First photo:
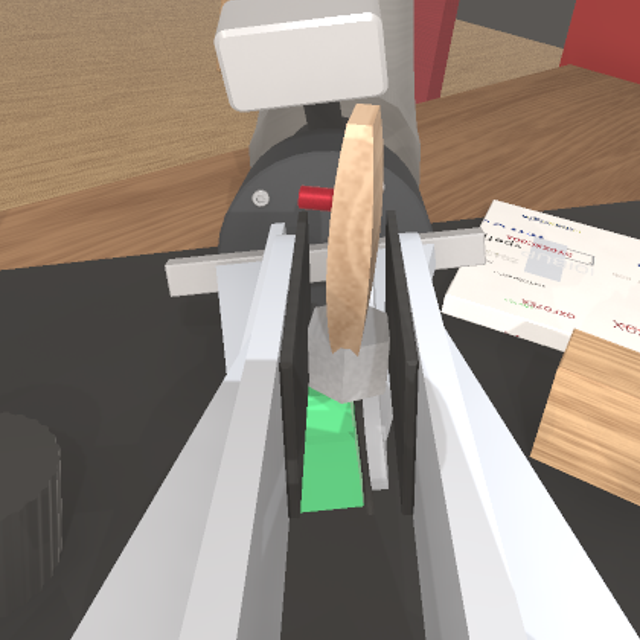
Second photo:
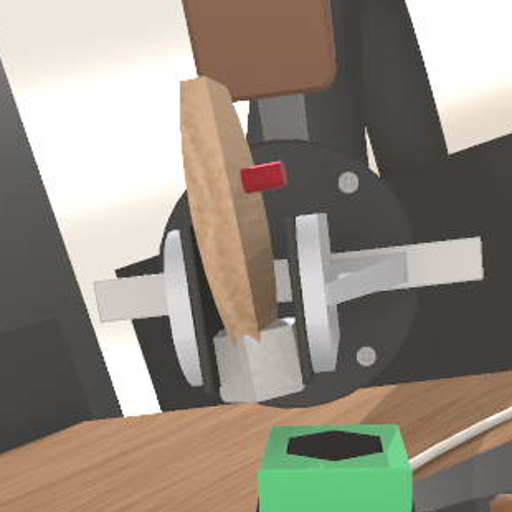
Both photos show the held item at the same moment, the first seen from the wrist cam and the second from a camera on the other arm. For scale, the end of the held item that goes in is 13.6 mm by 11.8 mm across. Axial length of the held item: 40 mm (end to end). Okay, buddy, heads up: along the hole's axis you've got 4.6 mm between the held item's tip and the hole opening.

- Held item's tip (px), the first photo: x=347, y=376
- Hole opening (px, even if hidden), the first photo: x=294, y=362
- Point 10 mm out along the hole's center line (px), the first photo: x=286, y=310
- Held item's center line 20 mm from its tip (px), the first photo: x=355, y=256
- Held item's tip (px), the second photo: x=268, y=390
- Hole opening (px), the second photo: x=334, y=444
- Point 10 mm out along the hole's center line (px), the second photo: x=333, y=368
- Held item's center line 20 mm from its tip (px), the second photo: x=238, y=247
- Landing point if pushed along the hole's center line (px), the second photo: x=269, y=422
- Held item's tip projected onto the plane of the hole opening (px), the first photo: x=350, y=401

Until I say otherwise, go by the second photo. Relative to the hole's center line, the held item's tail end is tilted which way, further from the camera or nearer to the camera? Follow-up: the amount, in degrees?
1° further

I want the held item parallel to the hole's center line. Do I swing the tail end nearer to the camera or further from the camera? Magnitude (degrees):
1° nearer

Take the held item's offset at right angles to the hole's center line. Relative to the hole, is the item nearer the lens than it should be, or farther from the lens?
Farther

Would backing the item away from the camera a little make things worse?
Yes

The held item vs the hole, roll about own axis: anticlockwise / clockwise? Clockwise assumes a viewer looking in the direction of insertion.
Clockwise

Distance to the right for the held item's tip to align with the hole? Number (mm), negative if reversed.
8.8

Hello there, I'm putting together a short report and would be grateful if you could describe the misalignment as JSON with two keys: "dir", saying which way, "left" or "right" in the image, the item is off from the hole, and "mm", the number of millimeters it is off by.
{"dir": "left", "mm": 8.8}

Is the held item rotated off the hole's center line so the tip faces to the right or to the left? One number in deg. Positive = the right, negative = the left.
9
